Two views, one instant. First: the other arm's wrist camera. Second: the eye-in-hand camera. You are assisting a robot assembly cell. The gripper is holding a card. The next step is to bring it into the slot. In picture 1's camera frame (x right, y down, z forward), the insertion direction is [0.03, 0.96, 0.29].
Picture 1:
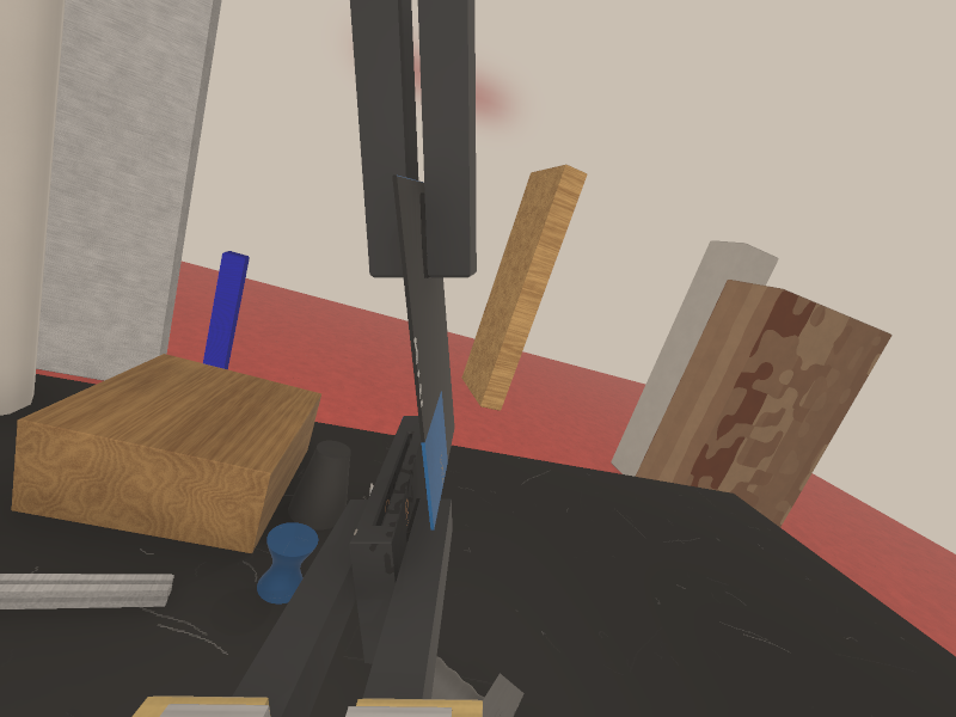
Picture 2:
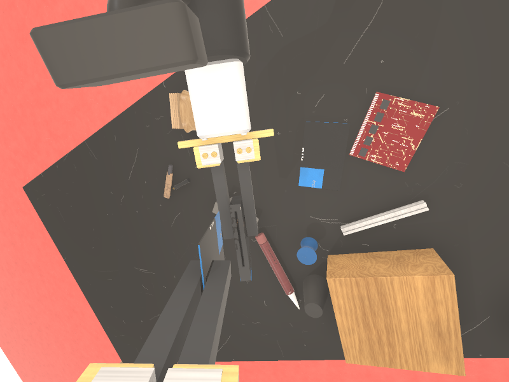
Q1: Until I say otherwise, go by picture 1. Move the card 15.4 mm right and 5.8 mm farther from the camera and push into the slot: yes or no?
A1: No. That move goes the wrong way. Swing the card's tail end 2° right and 3° farther from the camera, pivoting on its tip. Turn it 2° counterclockwise, as seen from its tail end. Move the card 15.4 mm left and 5.8 mm farther from the camera. Then guide it straight in.
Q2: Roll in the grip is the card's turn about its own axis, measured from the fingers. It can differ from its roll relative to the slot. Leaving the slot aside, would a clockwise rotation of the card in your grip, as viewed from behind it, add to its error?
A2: No
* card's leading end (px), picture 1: (445, 469)
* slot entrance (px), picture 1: (397, 469)
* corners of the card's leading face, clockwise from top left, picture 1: (452, 429), (454, 429), (434, 526), (431, 526)
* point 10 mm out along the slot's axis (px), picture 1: (395, 442)
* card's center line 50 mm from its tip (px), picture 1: (431, 319)
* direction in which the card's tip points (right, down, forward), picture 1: [0.05, 0.94, 0.35]
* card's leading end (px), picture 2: (222, 239)
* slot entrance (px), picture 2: (239, 239)
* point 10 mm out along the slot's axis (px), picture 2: (238, 244)
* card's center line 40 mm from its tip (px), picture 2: (215, 257)
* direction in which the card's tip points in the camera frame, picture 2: [-0.01, -0.12, 0.99]
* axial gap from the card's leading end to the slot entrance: 1.7 mm
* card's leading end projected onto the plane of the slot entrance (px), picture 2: (222, 238)
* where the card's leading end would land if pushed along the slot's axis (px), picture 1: (445, 474)
